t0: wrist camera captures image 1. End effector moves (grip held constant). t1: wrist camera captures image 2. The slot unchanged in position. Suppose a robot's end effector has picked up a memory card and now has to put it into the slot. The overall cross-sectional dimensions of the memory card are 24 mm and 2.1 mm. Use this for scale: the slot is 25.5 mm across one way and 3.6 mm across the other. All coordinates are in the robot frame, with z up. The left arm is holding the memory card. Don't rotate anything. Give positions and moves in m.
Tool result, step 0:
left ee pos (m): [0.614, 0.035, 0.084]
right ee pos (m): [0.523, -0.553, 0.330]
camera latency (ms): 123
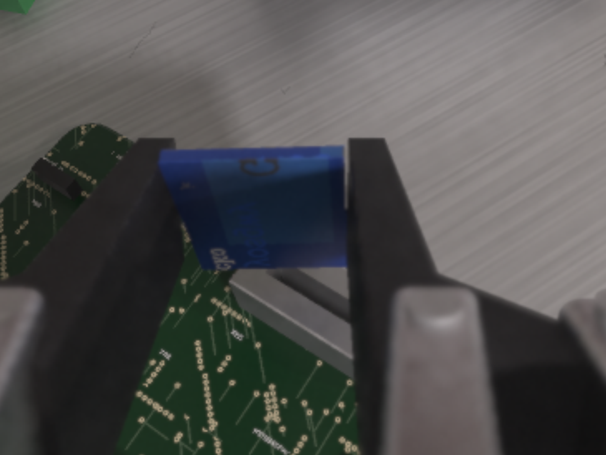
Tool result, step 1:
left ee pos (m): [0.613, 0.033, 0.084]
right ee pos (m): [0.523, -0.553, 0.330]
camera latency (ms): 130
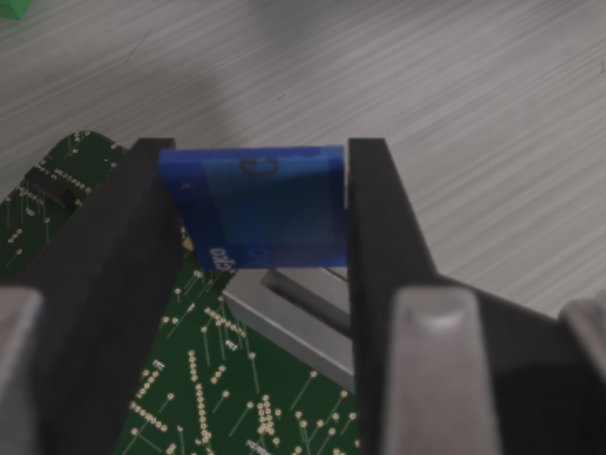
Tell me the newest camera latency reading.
130 ms
